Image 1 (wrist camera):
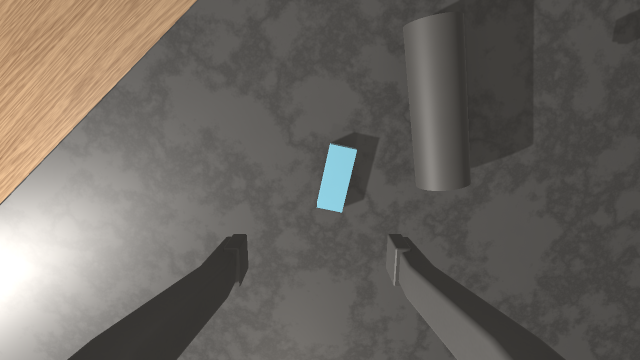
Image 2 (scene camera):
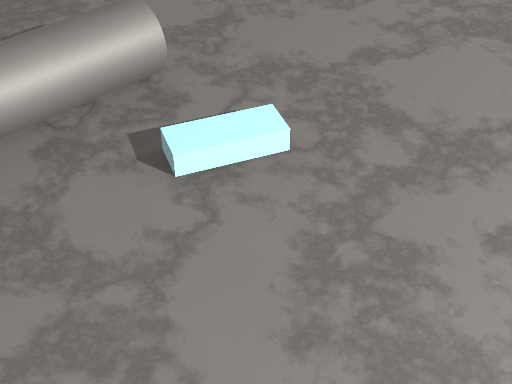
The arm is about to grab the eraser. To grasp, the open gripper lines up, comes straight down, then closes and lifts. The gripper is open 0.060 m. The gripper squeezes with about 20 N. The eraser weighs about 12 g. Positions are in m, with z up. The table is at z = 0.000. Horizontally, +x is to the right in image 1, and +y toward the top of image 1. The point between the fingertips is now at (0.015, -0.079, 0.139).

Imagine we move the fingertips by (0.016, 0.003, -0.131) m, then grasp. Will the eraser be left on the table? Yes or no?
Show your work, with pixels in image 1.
Open fingertips: (300, 178) and (371, 178)
Their height above the table: 0.008 m
Way in: clear.
The fingers overlap it by 0.004 m from their tips.
Width at the pads: 0.024 m
Once gripped, the pads press on it head-on.
Weight: about 12 g
Center of mass: (336, 177), 0.001 m horizontally from the middle of where it's gripped
The pads can hold that.
Answer: No

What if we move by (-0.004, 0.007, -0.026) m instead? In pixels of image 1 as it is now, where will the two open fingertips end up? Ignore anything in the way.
(251, 216) and (368, 216)

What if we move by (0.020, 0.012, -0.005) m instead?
(294, 219) and (430, 219)

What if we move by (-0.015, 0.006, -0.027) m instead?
(229, 216) and (346, 217)

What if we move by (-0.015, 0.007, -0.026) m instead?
(230, 214) and (347, 214)

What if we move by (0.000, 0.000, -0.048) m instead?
(266, 214) and (368, 214)

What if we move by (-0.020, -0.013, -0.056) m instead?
(237, 230) and (334, 230)
